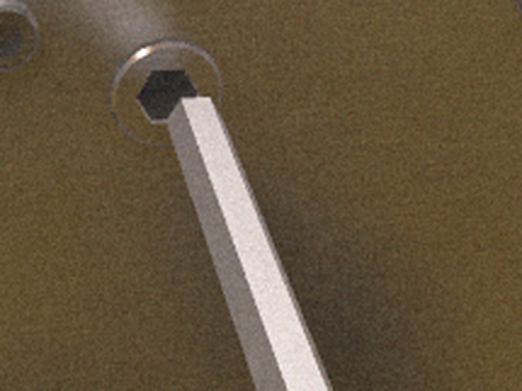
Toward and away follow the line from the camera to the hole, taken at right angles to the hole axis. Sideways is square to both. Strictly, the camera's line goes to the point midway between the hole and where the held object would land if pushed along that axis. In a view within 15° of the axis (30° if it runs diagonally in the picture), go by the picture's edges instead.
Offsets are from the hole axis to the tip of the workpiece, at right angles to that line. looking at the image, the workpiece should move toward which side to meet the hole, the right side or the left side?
the left side

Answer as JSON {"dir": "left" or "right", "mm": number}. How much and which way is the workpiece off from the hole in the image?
{"dir": "right", "mm": 1.0}

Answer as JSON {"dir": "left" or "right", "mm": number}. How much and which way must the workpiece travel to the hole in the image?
{"dir": "left", "mm": 1.0}

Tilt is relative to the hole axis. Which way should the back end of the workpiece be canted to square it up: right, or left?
It should be canted right.

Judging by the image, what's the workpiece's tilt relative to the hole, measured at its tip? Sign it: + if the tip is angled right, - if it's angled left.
5°

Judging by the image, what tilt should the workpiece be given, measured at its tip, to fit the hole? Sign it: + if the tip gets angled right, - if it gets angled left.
-5°

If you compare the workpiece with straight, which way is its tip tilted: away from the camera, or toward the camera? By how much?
Away from the camera, 3 degrees

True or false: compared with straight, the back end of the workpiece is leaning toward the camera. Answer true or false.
true

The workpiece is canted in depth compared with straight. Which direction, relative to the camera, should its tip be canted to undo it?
Toward the camera
